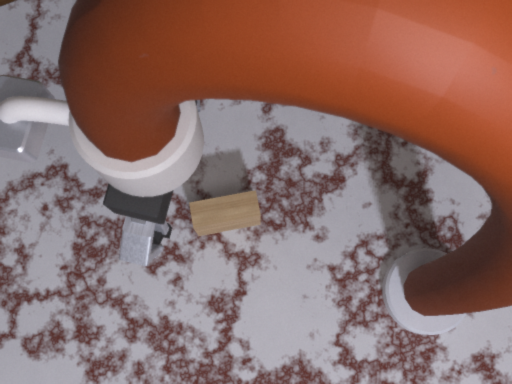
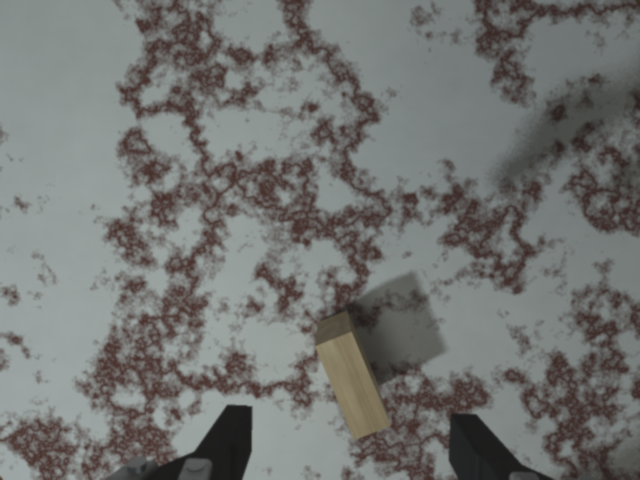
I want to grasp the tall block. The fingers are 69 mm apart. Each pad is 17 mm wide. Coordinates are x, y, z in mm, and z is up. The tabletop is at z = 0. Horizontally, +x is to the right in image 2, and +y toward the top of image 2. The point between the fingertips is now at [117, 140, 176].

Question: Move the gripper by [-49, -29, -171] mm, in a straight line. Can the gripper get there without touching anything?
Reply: No.
